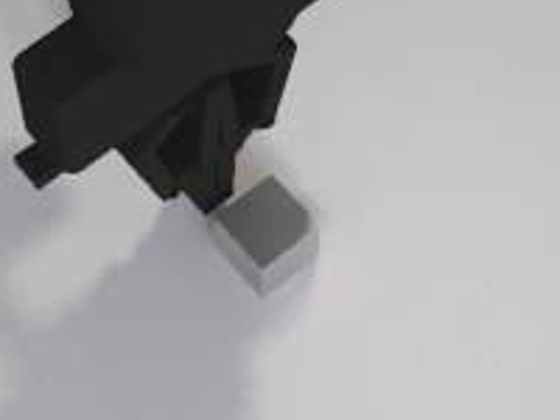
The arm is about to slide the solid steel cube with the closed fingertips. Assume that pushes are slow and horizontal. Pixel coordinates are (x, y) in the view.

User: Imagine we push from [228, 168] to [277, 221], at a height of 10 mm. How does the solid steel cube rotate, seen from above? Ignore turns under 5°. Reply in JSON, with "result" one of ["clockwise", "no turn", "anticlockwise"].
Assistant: {"result": "clockwise"}
